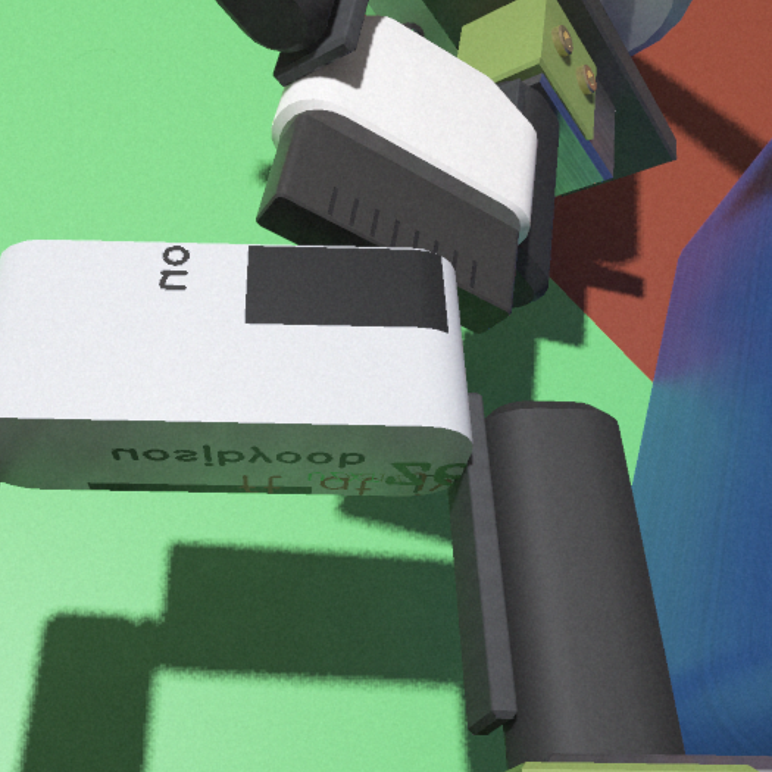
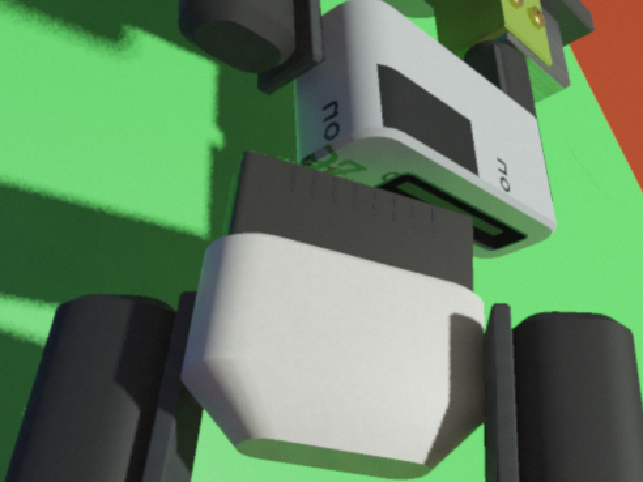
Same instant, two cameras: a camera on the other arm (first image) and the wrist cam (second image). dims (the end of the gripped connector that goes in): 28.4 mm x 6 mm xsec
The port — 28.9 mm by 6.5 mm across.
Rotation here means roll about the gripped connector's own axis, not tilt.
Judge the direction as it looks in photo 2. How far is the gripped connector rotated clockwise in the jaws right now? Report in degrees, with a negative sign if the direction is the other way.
23
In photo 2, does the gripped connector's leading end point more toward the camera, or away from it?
away
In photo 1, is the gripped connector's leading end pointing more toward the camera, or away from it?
toward
